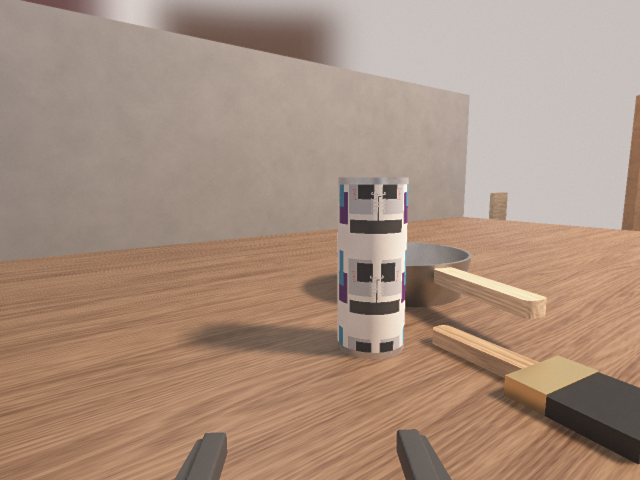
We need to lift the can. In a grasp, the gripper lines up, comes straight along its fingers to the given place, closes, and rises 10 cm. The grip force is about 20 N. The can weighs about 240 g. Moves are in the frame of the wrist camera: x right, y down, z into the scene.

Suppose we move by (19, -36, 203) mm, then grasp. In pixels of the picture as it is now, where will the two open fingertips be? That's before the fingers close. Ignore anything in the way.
(309, 270) and (371, 269)

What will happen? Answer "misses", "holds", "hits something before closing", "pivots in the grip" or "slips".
hits something before closing

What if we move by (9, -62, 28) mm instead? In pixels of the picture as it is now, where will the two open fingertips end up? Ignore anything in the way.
(269, 234) and (405, 233)

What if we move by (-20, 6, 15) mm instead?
(178, 436) and (328, 434)

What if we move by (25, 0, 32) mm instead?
(313, 400) and (446, 398)

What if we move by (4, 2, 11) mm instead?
(246, 431) and (401, 428)

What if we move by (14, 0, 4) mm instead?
(277, 435) and (440, 433)

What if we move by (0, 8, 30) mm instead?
(246, 424) and (380, 421)

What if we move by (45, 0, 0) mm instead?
(380, 443) and (547, 440)

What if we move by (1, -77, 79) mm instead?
(266, 205) and (368, 205)
